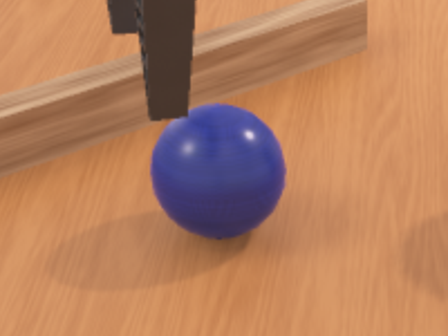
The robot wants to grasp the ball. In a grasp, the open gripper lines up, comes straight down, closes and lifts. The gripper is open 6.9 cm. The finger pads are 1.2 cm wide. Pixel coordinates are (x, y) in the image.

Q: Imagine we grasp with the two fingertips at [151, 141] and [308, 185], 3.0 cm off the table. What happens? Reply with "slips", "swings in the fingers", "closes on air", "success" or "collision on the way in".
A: success
